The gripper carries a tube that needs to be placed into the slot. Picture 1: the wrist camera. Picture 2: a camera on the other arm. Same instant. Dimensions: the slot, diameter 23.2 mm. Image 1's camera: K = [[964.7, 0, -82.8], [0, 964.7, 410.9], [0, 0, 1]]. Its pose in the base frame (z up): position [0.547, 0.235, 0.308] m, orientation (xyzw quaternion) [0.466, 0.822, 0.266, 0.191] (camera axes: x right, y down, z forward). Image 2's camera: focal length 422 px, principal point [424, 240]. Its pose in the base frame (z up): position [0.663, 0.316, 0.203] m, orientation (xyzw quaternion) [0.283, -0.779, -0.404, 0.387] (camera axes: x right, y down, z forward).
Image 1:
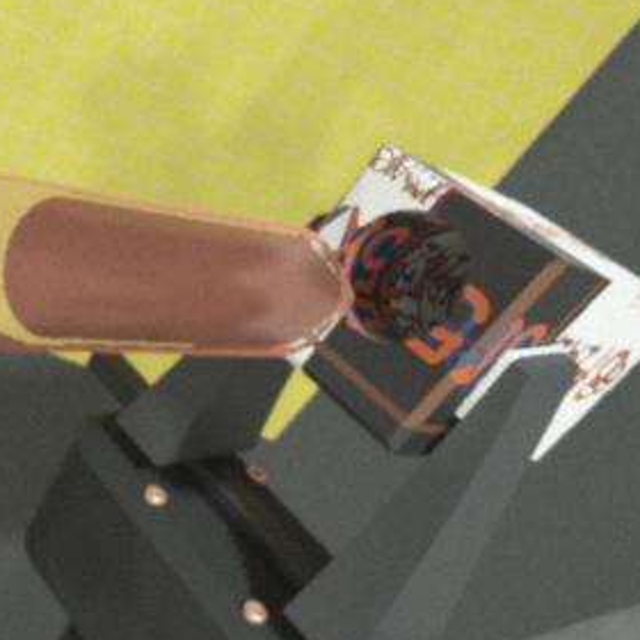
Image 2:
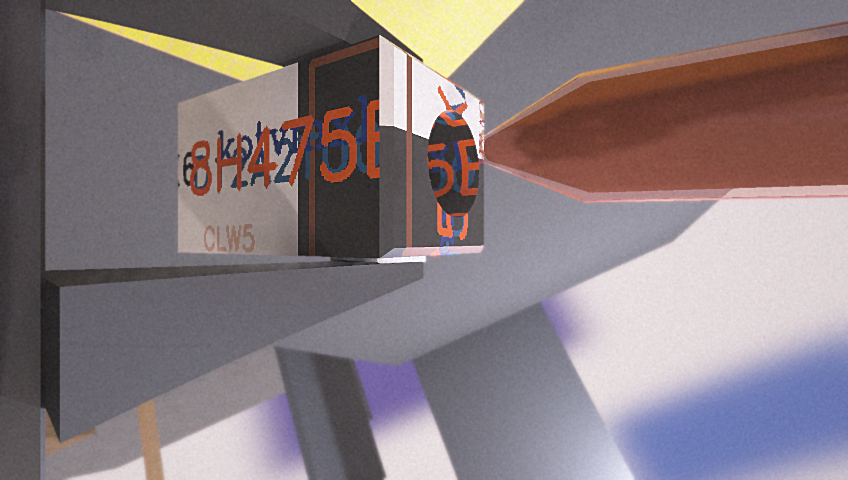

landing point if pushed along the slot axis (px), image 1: [367, 303]

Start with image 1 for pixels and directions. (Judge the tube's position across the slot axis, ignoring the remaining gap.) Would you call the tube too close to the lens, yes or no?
No

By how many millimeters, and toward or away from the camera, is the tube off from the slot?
3.3 mm away from the camera.

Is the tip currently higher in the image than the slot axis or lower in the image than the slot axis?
lower

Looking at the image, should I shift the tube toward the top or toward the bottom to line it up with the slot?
Shift it toward the top of the image.
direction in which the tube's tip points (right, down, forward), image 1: [0.78, -0.02, 0.62]
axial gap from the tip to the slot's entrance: 10.1 mm
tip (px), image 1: [339, 297]
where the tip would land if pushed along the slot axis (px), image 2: [440, 155]
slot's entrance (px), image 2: [456, 164]
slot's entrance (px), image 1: [397, 276]
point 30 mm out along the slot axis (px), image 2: [603, 148]
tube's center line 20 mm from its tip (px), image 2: [594, 138]
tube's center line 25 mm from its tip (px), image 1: [256, 288]
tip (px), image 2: [485, 149]

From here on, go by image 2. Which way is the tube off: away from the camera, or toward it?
toward

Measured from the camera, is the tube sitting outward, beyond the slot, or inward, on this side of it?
Inward
